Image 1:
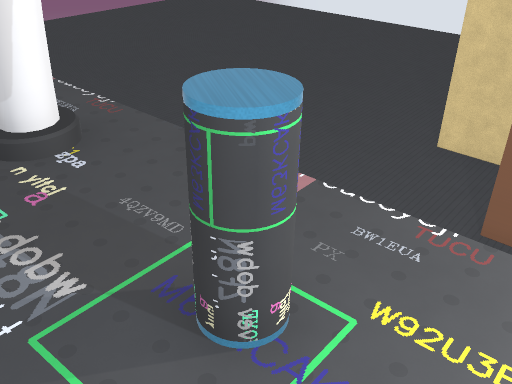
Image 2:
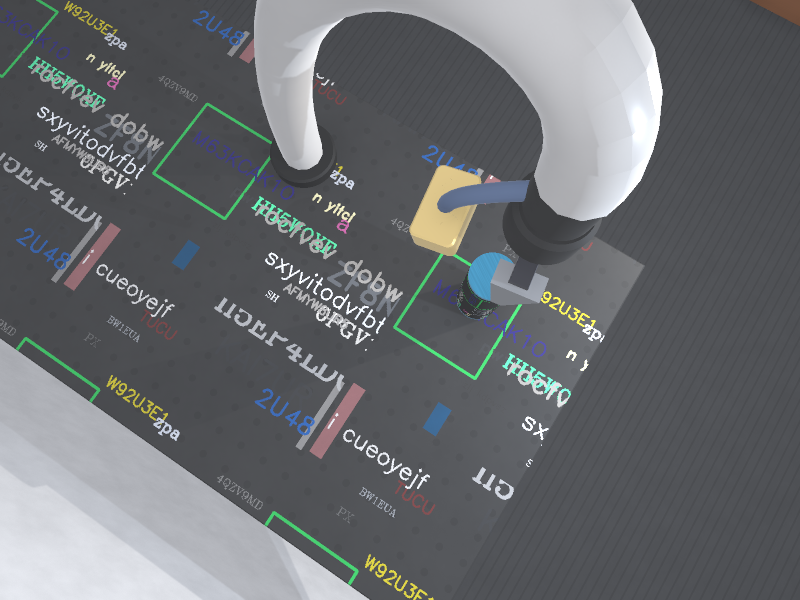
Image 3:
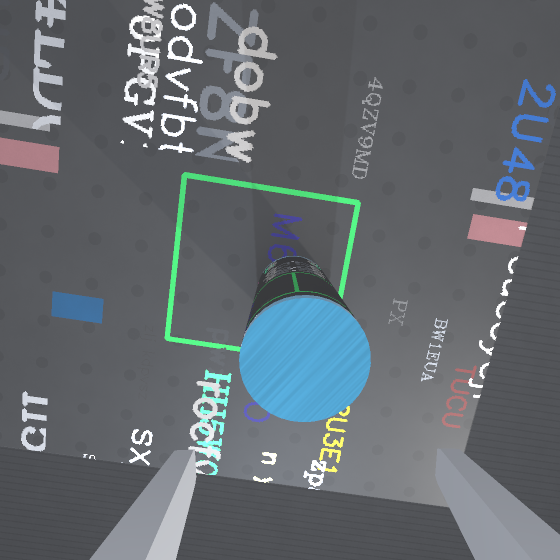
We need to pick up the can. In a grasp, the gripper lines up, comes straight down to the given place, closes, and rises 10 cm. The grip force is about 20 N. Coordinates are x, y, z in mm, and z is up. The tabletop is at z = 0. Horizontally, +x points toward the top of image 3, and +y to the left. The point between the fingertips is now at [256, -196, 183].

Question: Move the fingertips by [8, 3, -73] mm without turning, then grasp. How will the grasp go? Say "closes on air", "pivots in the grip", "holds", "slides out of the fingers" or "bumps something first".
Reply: holds
